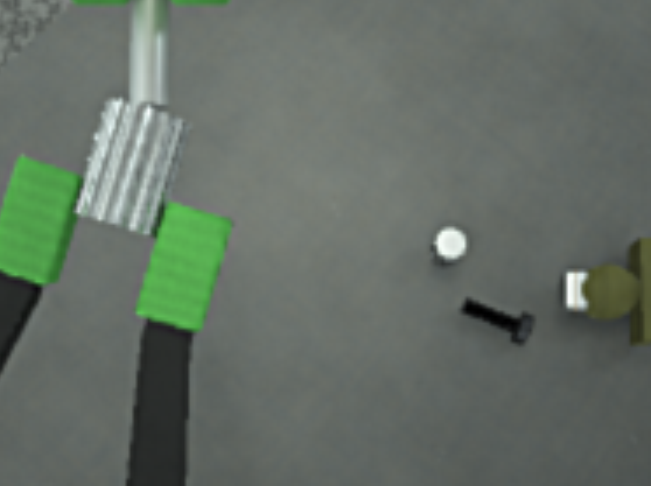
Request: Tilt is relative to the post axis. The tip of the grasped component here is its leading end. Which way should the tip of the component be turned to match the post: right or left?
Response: Left
